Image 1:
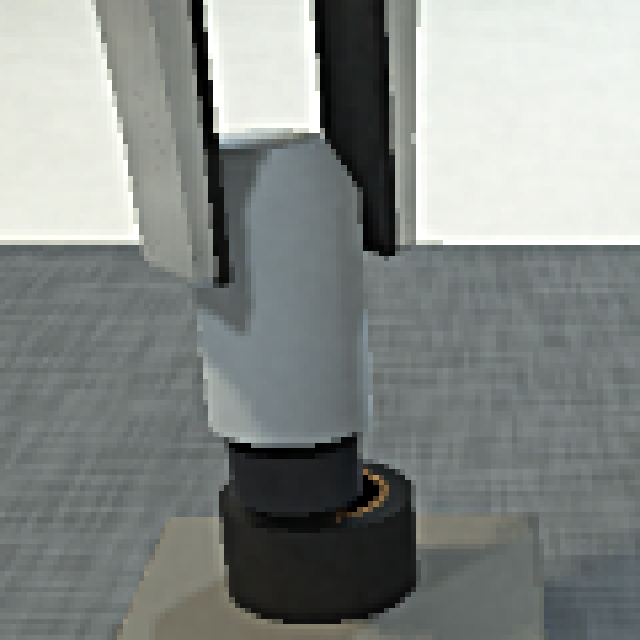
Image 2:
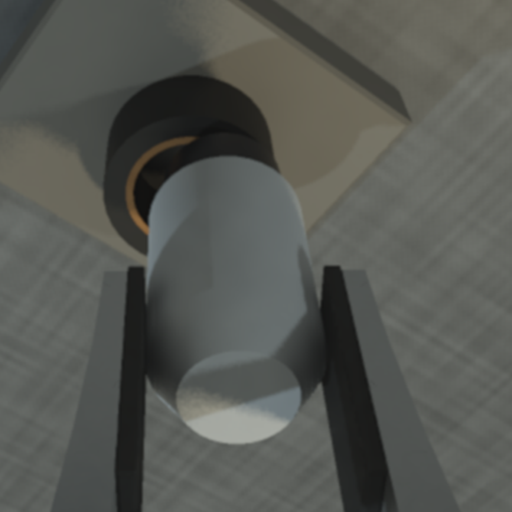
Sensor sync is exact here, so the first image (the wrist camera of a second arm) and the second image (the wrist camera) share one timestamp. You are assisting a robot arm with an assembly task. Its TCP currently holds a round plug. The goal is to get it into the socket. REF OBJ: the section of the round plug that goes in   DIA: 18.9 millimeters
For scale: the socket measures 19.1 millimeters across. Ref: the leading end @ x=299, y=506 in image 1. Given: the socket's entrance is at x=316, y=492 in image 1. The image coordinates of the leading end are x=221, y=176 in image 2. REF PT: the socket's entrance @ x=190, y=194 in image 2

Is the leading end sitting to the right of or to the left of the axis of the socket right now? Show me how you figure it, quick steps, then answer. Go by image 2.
Leading end at x=221, y=176, socket at x=190, y=194
Gap along the axis ≈ 0.4 mm
Pushed straight in, it lands at x=221, y=174
Its miss has a component of 32.0 px to the right
Scale that way ≈ 6.11 px/mm
Offset = 32.0 / 6.11 = 5.2 mm
=> right
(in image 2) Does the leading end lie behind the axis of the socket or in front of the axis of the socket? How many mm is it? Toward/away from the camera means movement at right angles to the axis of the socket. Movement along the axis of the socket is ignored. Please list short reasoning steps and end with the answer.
Image 2: leading end at x=221, y=176, socket at x=190, y=194
Image 1: leading end at x=299, y=506, socket at x=316, y=492
Let g be the gap along the axis, d the offset away from image 2's camera, and s the offset to the right in image 2
s ≈ 5.2 mm
In image 2 it looks -2.8 mm out along the axis: 0.52 g + 0.85 d - 0.02 s = -2.8
In image 1 it looks -1.9 mm out along the axis: 0.92 g + 0.33 d - 0.21 s = -1.9
Solving: g = 0.3 mm, d = -3.4 mm
=> in front, 3.4 mm
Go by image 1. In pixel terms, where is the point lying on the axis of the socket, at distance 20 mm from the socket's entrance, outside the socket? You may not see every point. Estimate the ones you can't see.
x=306, y=366
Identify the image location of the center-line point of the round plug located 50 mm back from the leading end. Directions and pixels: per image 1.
x=269, y=161
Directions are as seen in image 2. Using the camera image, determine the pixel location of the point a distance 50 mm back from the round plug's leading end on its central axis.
x=237, y=382
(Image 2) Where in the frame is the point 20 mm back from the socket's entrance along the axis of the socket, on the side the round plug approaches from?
x=193, y=264
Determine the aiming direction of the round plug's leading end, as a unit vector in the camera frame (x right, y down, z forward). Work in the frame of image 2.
[0.01, -0.55, 0.83]
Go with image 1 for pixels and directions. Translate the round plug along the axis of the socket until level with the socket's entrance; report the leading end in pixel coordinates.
x=300, y=508
